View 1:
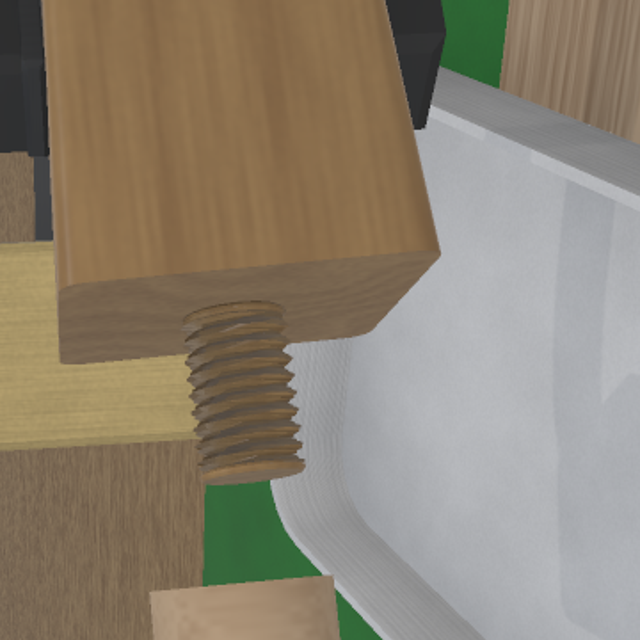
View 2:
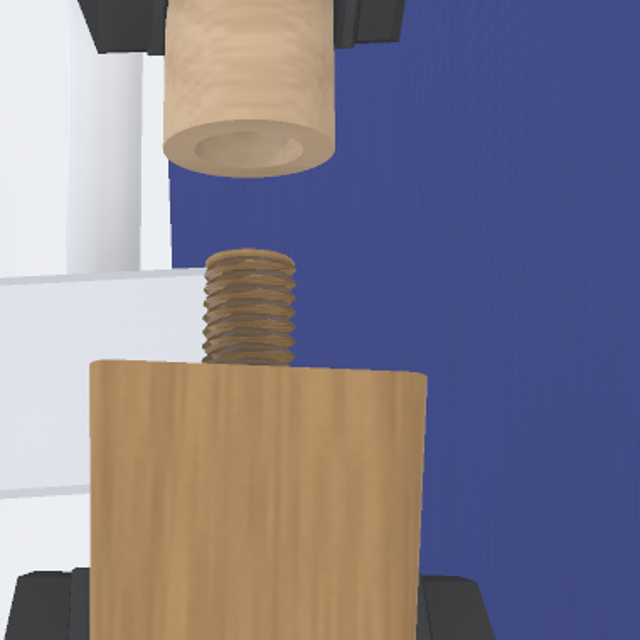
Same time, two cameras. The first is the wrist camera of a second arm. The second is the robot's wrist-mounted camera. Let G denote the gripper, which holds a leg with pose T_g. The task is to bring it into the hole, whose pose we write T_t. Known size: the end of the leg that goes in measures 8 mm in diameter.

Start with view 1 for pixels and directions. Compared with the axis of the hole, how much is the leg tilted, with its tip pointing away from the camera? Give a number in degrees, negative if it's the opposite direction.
-2
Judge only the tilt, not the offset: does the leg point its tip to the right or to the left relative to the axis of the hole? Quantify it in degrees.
Right, 1°
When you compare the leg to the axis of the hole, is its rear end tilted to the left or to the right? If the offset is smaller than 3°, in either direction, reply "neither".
neither
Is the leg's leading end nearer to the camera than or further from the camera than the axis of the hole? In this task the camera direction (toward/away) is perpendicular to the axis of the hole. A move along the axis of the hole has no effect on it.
Nearer
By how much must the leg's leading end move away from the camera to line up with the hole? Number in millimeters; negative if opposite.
7.2
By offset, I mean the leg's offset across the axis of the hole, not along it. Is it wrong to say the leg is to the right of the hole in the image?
No
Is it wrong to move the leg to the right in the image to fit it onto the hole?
Yes
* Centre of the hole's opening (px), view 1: (241, 583)
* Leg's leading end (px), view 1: (253, 476)
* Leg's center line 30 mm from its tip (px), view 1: (203, 84)
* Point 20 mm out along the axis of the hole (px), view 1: (215, 327)
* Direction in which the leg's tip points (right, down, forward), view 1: [0.11, 0.98, -0.15]
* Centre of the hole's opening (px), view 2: (248, 150)
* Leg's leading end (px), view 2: (250, 261)
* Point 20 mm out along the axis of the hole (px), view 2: (247, 390)
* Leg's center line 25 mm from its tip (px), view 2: (244, 556)
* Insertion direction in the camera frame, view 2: [0.02, -0.97, 0.25]
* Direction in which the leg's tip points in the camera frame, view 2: [0.04, -0.95, 0.29]
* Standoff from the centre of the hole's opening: 7.5 mm
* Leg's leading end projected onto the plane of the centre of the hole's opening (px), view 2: (250, 179)
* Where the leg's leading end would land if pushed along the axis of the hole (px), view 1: (263, 580)
